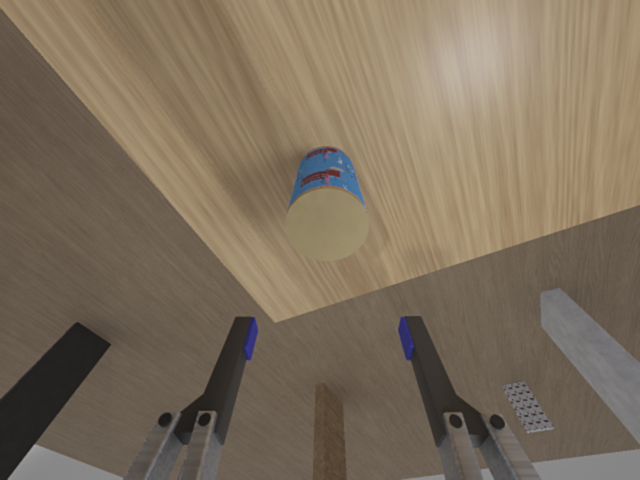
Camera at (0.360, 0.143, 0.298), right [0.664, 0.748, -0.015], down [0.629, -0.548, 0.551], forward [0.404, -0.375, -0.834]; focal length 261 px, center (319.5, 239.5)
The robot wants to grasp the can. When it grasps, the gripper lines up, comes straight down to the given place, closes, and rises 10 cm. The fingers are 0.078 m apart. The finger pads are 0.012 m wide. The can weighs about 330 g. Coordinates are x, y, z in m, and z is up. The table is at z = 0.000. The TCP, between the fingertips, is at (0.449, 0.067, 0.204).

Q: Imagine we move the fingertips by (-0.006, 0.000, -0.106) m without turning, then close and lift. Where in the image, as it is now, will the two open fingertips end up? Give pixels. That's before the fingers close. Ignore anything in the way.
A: (278, 221) and (366, 220)

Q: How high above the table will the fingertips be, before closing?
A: 0.098 m

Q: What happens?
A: It's held firmly, and lifts cleanly.
